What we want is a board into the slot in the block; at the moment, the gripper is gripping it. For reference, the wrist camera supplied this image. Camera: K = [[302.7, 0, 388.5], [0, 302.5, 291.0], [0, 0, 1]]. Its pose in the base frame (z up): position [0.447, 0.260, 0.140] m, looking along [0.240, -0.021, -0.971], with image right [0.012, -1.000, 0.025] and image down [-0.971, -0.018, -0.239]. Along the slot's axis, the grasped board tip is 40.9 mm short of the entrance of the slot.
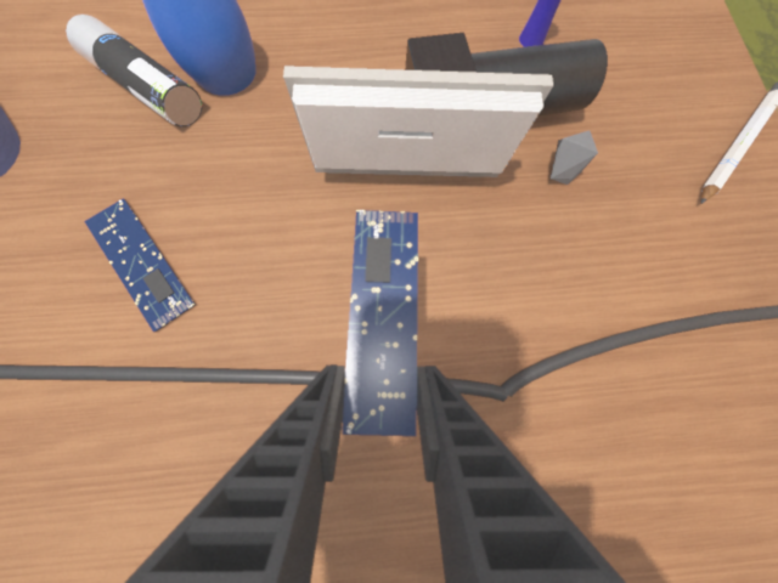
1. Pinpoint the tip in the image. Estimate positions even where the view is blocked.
(387, 212)
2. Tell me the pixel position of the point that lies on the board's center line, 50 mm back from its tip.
(381, 367)
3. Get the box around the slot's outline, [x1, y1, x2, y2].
[379, 131, 432, 137]
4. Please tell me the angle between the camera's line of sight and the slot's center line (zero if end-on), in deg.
48.8°
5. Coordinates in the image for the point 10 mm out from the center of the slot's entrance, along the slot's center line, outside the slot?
(405, 156)
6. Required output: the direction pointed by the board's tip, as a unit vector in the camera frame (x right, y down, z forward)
[0.03, -0.97, 0.24]
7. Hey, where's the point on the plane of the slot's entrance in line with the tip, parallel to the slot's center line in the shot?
(388, 110)
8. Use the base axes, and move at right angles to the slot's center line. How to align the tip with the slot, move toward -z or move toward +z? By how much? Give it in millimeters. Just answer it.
-z, 11.7 mm
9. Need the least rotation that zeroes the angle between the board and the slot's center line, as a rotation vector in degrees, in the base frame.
[0, 0, 1]
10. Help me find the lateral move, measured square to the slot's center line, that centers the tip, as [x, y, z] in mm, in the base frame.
[0.0, -7.1, -11.7]
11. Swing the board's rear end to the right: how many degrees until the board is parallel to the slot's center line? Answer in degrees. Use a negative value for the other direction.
1.1
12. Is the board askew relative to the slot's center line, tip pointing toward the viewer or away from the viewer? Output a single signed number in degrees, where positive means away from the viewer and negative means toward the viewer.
0.2
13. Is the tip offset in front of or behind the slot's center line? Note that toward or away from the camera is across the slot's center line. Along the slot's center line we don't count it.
in front
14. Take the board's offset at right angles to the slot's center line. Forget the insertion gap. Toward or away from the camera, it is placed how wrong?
Too much toward the camera
